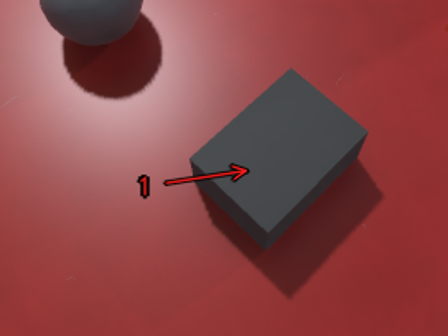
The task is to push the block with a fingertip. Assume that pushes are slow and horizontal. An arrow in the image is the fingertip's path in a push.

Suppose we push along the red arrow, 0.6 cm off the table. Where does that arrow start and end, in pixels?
From (166, 183) to (246, 170)

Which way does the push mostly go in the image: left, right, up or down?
right

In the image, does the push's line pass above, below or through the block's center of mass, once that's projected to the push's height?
Through it

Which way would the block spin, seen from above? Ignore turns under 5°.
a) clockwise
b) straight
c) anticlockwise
b
